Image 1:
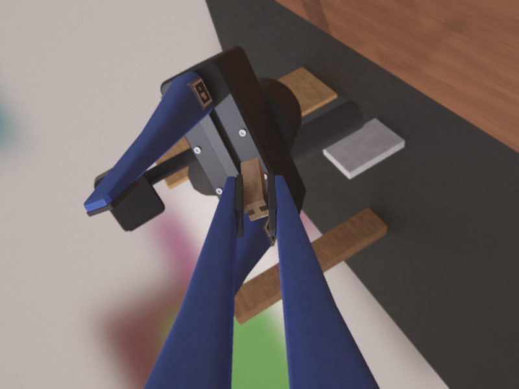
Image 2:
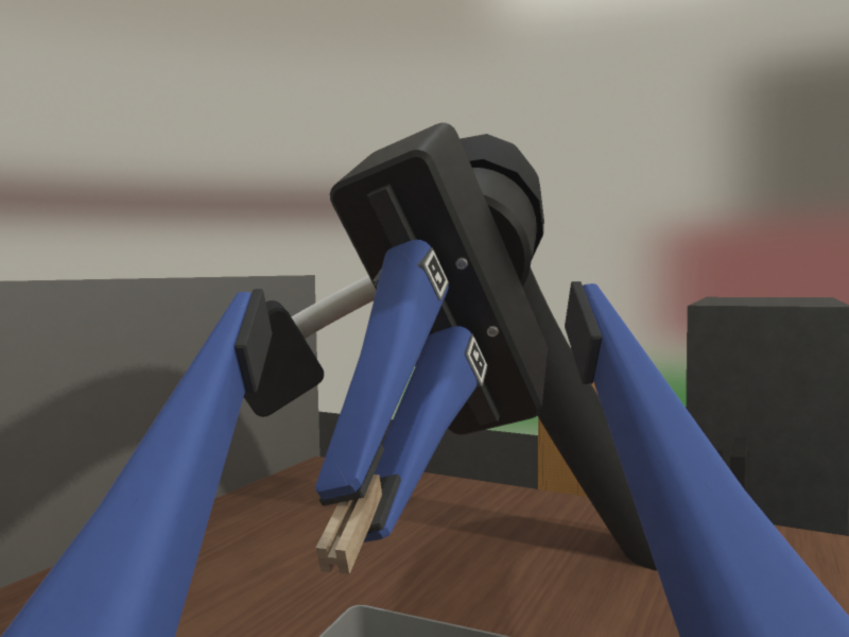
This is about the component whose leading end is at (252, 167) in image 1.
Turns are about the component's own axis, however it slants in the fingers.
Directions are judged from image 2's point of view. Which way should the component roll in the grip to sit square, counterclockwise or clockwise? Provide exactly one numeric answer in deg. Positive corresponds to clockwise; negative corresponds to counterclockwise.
-18.8
